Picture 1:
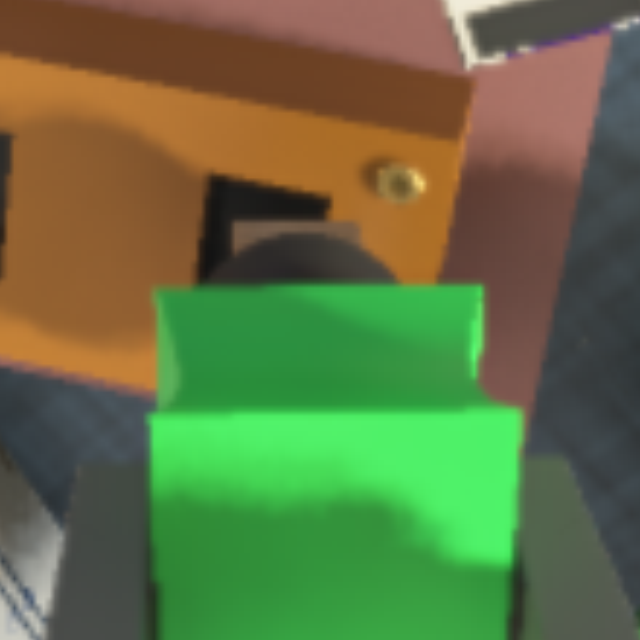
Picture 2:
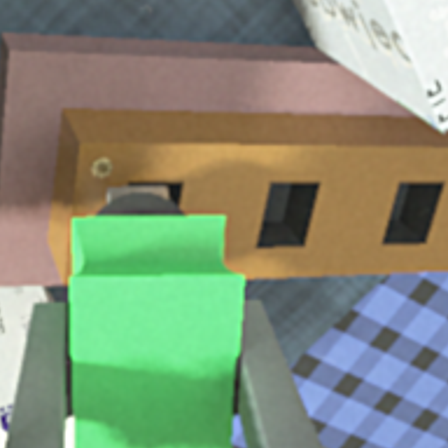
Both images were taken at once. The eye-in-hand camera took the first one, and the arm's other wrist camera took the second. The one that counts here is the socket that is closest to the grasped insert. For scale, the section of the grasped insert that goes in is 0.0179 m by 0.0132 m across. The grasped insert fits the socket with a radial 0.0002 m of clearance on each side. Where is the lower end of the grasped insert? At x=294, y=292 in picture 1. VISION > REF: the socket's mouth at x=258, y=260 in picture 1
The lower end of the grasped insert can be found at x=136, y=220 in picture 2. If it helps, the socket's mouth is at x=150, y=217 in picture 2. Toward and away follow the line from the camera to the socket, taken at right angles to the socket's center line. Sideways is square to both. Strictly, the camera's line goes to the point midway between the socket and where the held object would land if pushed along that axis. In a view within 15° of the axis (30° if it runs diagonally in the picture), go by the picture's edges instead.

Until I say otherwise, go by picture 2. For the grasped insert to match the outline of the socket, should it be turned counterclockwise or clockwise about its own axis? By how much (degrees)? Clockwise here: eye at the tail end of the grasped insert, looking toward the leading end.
7° clockwise
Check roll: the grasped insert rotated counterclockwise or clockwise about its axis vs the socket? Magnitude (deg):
7° counterclockwise
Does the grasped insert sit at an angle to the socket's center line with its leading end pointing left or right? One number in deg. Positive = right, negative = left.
11
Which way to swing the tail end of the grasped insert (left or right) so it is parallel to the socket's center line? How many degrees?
11° right
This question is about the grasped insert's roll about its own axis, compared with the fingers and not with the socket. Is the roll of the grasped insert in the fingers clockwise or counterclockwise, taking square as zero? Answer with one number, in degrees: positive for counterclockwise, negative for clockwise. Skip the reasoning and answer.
0
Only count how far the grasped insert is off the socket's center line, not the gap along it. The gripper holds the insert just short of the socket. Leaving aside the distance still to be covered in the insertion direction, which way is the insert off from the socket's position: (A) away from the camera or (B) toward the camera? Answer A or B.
B
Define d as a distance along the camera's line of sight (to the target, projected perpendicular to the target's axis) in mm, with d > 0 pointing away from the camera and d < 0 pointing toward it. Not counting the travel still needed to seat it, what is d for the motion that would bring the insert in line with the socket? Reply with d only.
3.6
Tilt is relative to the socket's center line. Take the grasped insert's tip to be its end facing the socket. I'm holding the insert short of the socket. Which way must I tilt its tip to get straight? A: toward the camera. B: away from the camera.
A
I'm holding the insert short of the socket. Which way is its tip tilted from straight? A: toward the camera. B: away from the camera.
B
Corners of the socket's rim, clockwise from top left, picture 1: x=207, y=171, x=332, y=196, x=308, y=347, x=188, y=321
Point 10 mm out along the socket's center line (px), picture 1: x=240, y=300
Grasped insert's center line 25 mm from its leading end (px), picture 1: x=307, y=418
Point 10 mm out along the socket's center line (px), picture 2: x=163, y=239
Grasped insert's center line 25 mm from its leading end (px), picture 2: x=142, y=279
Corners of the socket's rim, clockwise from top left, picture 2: x=128, y=181, x=184, y=181, x=172, y=250, x=117, y=251
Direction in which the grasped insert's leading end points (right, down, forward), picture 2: [-0.02, -0.39, 0.92]
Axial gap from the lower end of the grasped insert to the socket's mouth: 3.5 mm
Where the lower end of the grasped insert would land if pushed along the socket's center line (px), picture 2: x=132, y=213
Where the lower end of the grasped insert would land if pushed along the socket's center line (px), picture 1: x=299, y=278
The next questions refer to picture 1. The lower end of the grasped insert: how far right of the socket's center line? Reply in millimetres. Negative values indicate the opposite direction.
4.8
